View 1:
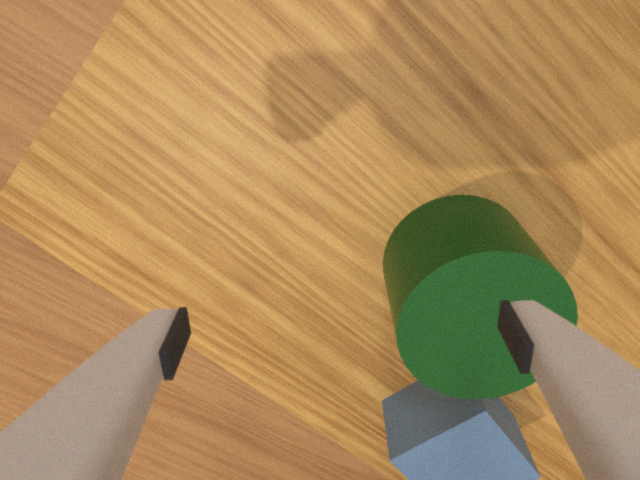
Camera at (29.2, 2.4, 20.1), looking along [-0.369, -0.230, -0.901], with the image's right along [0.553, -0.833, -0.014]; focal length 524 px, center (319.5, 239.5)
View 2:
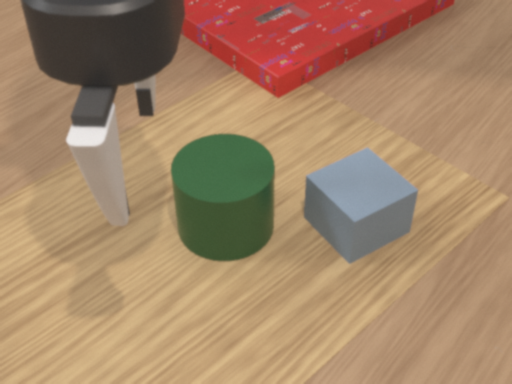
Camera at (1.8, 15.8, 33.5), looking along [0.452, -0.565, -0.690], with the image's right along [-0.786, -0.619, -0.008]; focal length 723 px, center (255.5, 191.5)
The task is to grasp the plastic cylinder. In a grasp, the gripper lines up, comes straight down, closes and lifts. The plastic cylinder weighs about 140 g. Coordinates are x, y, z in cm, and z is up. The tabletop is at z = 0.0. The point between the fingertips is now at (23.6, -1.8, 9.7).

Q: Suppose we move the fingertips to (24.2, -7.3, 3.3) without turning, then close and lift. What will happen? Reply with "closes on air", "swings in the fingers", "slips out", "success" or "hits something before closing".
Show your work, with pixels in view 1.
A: Open fingertips: (372, 280) and (573, 275)
Their height above the table: 3.3 cm
Way in: clear.
The fingers overlap it by 1.7 cm from their tips.
Width at the pads: 5.9 cm
Once gripped, the pads press on it about 15° from head-on.
Weight: about 140 g
Center of mass: (468, 292), 1.1 cm horizontally from the middle of where it's gripped
The pads can hold that.
Answer: success

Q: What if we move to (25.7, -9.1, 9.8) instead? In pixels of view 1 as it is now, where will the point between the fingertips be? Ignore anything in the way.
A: (629, 395)

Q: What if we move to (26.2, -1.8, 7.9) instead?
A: (400, 204)

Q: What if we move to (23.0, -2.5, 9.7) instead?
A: (354, 345)

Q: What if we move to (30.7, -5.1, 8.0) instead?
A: (633, 128)

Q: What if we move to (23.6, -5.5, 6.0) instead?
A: (436, 305)

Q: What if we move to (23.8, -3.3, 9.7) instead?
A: (400, 339)

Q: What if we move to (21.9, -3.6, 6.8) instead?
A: (359, 327)
